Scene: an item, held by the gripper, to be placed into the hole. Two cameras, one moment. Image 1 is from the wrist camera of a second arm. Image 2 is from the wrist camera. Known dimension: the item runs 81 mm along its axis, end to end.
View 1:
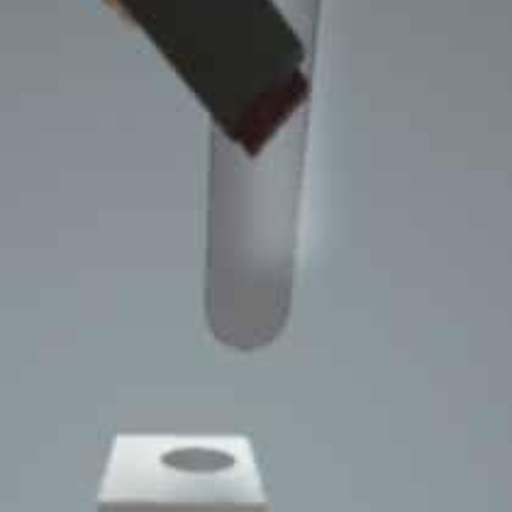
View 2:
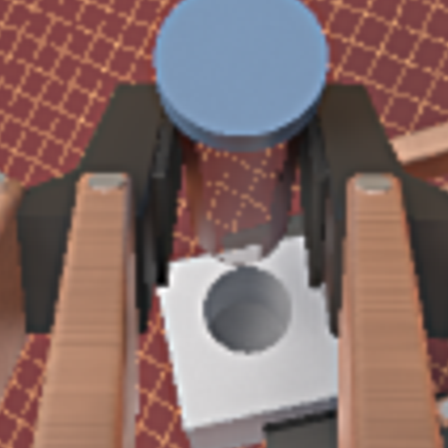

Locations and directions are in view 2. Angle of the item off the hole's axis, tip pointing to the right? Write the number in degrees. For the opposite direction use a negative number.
0

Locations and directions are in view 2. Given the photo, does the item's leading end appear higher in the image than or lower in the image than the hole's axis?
Higher

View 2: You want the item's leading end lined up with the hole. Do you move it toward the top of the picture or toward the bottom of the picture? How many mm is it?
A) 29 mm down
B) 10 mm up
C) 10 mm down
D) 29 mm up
C
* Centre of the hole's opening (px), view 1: (198, 459)
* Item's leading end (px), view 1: (244, 349)
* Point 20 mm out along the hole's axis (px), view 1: (200, 384)
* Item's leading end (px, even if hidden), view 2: (239, 230)
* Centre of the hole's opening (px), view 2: (247, 309)
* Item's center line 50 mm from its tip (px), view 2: (240, 140)
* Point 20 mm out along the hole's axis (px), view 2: (248, 288)
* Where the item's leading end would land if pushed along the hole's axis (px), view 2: (239, 266)
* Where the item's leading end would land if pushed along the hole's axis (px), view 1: (237, 460)
